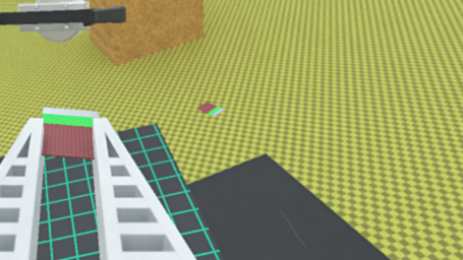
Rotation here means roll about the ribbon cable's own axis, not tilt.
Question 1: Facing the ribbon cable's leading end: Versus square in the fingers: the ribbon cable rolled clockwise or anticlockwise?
Anticlockwise
